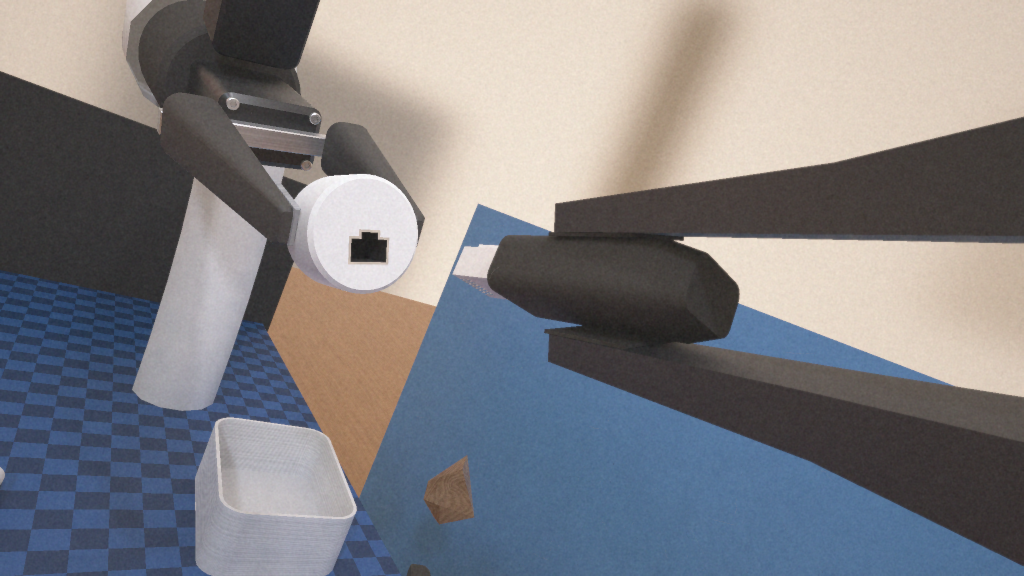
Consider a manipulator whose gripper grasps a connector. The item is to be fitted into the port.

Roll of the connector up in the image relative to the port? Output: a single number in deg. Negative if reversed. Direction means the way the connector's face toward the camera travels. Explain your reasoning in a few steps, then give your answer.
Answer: Across its tip, its midline runs from (469, 290) to (484, 254)
Matched to the port, that would run from (476, 292) to (477, 252)
So it's rolled about 26° up in the image
Final answer: +26

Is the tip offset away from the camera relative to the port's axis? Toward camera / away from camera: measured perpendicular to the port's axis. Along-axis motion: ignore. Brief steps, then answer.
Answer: Tip at (476, 272), port at (369, 250)
Gap along the axis ≈ 68.4 mm
Pushed straight in, it lands at (342, 249)
Its miss has a component of 26.4 px toward the camera
Scale that way ≈ 2.99 px/mm
Offset = 26.4 / 2.99 = 8.8 mm
Final answer: No

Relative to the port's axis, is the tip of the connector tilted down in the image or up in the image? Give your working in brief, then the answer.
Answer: Tip at (476, 272)
50 mm back along its center line: (679, 293)
If it were straight, that would be at (677, 306)
The difference has a component of 13.3 px up in the image
At about 6.61 px/mm, that's 13.3 / 6.61 = 2.0 mm
Its rear end leans asin(2.0 / 50) = 2° that way, so its tip points down in the image
Final answer: Down

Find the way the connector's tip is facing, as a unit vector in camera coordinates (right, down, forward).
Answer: [-0.66, -0.08, 0.75]

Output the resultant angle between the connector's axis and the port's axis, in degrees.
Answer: 2

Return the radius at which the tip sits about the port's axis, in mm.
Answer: 8.9
